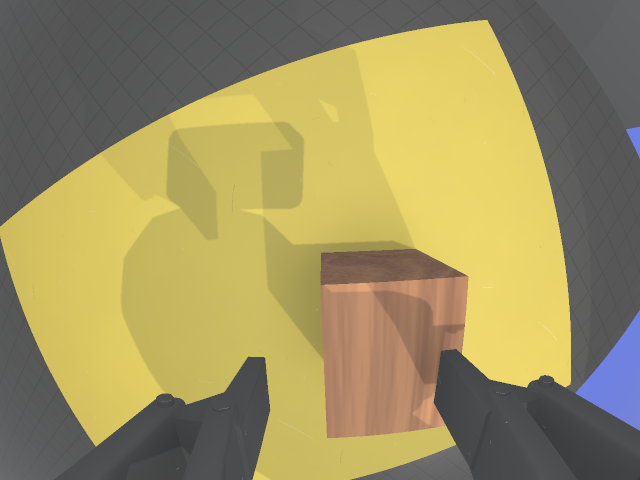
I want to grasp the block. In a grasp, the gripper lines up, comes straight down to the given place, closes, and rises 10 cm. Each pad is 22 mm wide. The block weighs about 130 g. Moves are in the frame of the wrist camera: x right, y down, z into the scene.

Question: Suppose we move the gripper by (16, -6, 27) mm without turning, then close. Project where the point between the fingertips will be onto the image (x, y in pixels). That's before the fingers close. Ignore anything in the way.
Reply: (386, 343)

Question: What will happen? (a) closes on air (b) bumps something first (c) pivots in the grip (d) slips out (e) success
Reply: e
